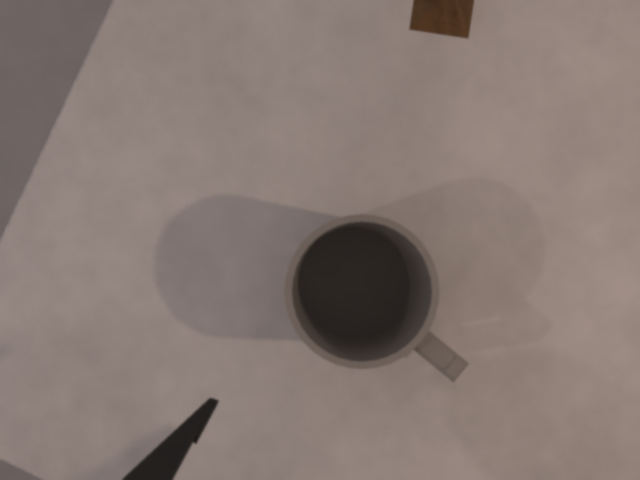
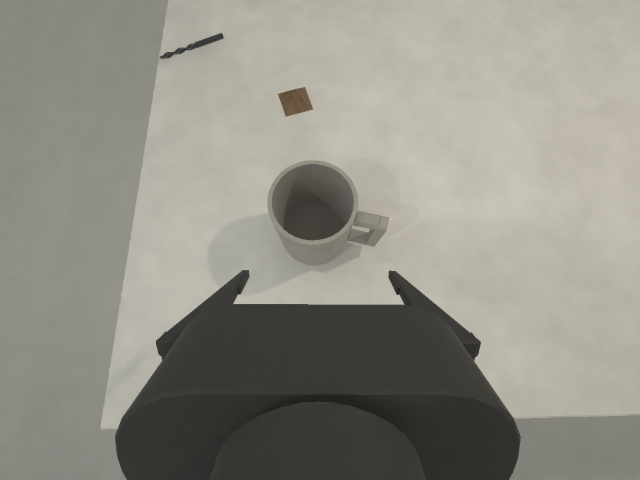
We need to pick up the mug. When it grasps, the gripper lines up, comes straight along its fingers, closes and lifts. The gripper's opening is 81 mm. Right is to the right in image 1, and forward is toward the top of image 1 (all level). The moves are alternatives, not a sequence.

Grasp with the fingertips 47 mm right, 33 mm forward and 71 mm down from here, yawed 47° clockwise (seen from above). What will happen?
It's held firmly, and lifts cleanly.

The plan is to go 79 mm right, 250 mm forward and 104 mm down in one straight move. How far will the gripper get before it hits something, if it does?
All the way

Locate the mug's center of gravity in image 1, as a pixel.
[365, 292]

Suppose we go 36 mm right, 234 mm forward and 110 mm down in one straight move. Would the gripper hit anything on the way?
Yes

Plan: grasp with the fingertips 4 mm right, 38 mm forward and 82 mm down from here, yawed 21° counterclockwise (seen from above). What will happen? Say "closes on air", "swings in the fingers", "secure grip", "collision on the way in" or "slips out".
collision on the way in

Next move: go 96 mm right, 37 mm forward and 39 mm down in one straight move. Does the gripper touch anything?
No.

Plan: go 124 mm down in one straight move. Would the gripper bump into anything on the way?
No

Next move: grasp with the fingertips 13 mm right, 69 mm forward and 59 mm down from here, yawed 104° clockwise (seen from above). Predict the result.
It's held firmly, and lifts cleanly.

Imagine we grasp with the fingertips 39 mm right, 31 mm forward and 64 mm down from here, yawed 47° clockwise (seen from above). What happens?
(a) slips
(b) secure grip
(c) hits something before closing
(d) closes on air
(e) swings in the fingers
b
